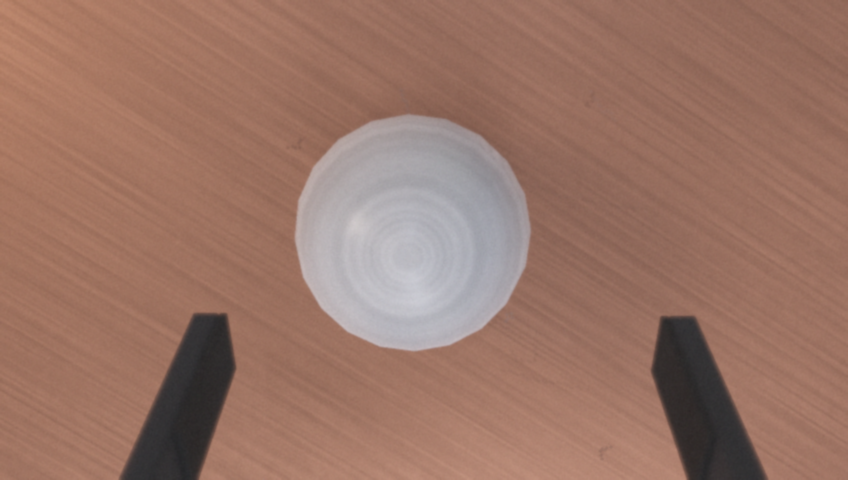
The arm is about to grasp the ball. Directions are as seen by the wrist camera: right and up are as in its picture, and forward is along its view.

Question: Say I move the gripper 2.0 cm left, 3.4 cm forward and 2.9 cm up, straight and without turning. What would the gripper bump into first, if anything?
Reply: The ball
